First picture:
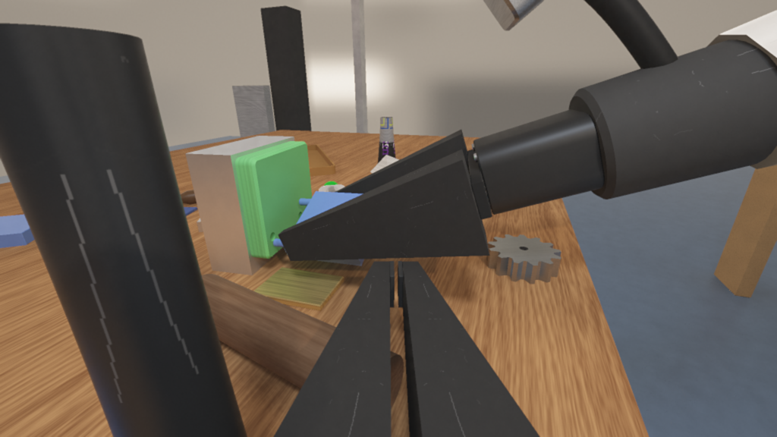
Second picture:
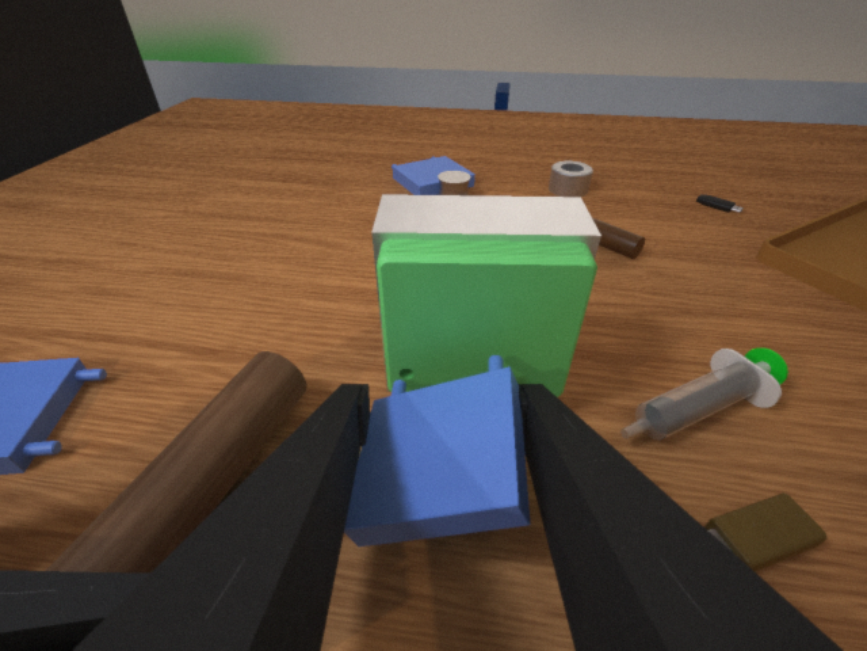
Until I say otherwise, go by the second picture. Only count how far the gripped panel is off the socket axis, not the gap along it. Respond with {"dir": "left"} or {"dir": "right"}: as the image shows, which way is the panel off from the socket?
{"dir": "left"}

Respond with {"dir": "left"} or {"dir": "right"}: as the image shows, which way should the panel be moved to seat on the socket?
{"dir": "right"}

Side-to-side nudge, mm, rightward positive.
4.3 mm

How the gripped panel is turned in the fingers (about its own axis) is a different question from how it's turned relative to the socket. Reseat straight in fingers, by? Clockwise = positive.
+24°

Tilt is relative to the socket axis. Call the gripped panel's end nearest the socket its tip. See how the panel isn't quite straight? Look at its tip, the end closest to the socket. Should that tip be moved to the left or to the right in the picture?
Left

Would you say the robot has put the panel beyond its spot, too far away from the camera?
No

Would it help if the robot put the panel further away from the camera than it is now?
Yes

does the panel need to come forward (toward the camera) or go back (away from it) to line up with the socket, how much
back, 5.7 mm

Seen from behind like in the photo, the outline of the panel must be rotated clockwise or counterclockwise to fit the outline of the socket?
clockwise

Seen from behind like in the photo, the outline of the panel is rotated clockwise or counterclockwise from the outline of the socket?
counterclockwise
